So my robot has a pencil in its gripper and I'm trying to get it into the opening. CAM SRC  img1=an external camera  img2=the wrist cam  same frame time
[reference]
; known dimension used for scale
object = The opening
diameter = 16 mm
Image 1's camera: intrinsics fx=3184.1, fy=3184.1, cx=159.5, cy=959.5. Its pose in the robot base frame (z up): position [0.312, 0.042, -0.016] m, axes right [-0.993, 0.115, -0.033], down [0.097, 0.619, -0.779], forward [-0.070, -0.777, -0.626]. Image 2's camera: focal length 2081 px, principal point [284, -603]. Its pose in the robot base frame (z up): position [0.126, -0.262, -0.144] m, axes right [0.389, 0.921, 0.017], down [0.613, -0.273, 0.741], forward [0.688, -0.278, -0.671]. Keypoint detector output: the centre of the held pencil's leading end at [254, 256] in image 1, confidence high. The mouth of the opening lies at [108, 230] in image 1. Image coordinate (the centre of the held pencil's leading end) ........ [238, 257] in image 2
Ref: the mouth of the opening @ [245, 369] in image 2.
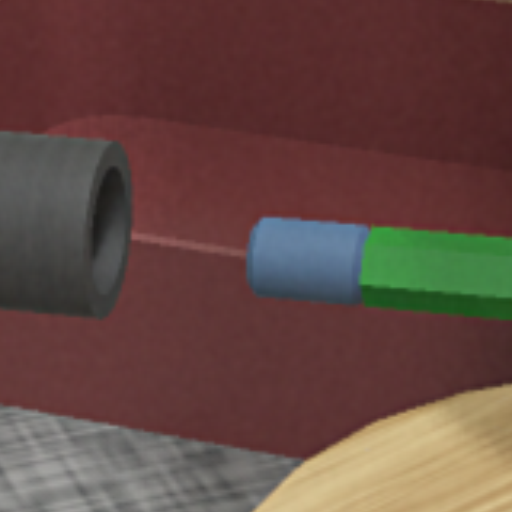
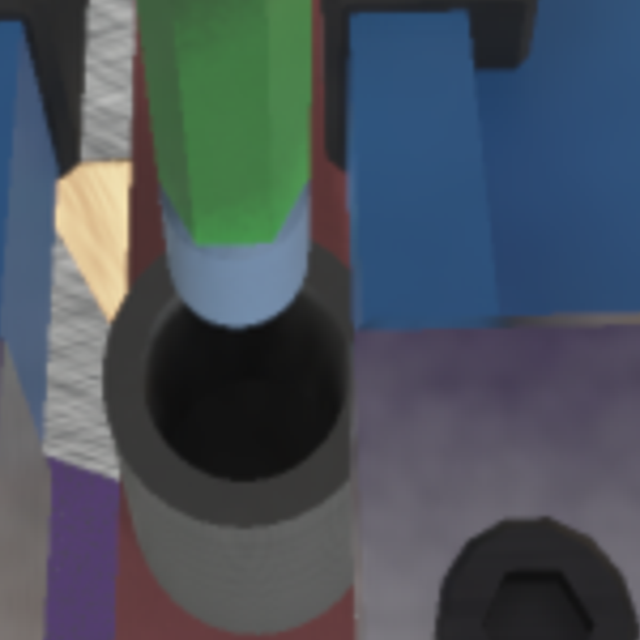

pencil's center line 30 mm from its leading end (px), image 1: [489, 277]
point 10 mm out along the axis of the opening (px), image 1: [184, 237]
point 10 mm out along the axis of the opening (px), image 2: [241, 324]
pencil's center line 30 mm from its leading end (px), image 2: [228, 81]
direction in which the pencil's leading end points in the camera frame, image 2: [0.00, 0.66, 0.75]
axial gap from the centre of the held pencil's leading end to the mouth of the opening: 19 mm
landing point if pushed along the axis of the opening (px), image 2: [246, 347]
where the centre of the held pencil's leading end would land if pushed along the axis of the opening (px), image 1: [109, 242]
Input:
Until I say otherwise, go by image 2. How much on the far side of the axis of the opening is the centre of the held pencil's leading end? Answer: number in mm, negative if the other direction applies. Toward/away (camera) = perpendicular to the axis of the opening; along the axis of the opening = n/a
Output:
2
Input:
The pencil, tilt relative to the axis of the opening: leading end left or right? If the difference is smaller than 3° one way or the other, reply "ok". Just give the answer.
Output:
ok
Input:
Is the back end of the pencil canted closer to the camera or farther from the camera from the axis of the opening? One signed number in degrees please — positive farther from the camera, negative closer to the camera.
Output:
-1
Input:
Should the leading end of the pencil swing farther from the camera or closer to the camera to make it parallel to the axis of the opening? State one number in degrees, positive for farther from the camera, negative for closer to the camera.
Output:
-1
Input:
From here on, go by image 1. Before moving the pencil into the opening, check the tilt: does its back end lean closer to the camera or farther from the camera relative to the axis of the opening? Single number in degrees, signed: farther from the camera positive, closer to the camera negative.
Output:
-1
